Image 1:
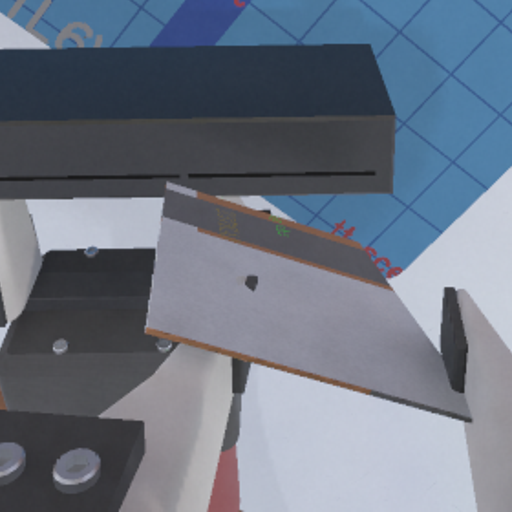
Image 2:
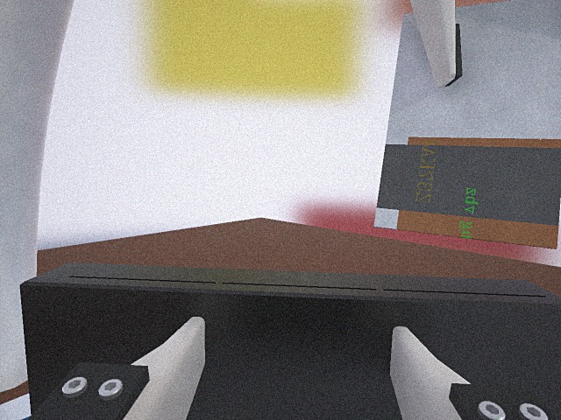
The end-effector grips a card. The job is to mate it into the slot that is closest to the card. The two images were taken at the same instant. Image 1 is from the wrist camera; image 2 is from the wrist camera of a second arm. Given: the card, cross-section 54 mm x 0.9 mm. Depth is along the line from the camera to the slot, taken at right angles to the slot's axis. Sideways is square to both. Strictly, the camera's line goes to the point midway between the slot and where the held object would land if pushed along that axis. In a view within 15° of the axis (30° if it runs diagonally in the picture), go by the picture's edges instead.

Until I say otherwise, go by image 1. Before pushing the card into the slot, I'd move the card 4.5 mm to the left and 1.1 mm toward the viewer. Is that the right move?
No. That move goes the wrong way. Swing the card's tail end 7° to the left and 16° away from the viewer, pivoting on its tip. Twist it 22° anticlockwise, as seen from its tail end. Move the card 4.5 mm to the right and 1.1 mm toward the viewer. Then slide it straight in.

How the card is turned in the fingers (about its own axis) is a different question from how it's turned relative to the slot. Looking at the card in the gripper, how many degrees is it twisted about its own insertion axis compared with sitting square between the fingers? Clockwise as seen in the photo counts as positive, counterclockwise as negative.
18°

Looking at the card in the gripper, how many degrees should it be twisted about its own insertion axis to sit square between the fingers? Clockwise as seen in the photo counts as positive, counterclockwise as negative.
-18°
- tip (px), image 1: x=264, y=214
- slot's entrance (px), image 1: x=282, y=174
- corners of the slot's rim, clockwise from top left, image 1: x=191, y=174, x=372, y=171, x=372, y=175, x=191, y=178
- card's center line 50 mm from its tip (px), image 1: x=290, y=286
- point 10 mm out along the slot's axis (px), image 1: x=281, y=192
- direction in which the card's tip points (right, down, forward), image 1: [-0.14, -0.09, 0.99]
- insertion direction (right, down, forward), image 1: [-0.01, -0.35, 0.94]
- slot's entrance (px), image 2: x=463, y=293
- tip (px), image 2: x=456, y=237
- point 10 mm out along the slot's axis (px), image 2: x=466, y=264
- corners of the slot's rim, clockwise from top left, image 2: x=385, y=289, x=541, y=295, x=544, y=297, x=386, y=290
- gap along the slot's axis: 19.7 mm
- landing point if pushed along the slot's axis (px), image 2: x=450, y=293
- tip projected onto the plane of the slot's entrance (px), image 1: x=266, y=177
